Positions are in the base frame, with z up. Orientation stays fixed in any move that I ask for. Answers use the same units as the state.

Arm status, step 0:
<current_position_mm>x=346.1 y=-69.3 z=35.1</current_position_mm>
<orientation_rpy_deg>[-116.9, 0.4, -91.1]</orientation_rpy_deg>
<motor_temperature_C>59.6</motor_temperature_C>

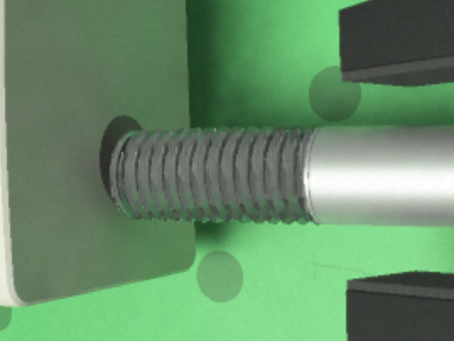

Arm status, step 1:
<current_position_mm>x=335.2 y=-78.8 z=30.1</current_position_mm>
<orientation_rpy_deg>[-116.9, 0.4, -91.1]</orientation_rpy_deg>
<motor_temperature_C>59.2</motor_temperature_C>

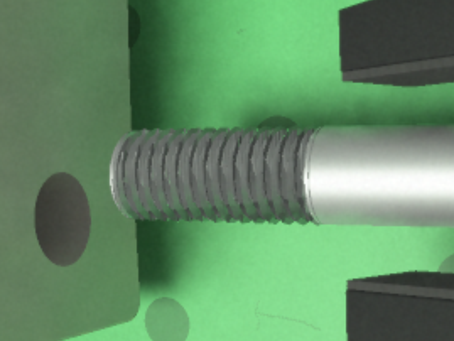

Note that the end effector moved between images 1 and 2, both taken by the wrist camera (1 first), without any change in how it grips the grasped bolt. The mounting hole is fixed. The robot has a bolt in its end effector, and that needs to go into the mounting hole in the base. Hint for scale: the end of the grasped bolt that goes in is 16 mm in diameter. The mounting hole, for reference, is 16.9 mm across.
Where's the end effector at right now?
x=335.2 y=-78.8 z=30.1
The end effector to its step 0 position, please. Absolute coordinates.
x=346.1 y=-69.3 z=35.1
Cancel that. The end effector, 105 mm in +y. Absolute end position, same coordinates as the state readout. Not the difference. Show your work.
Now at x=335.2 y=-78.8 z=30.1
Move by x=0.0 y=105.0 z=0.0
x: 335.2 + 0.0 = 335.2
y: -78.8 + 105.0 = 26.2
z: 30.1 + 0.0 = 30.1
Answer: x=335.2 y=26.2 z=30.1
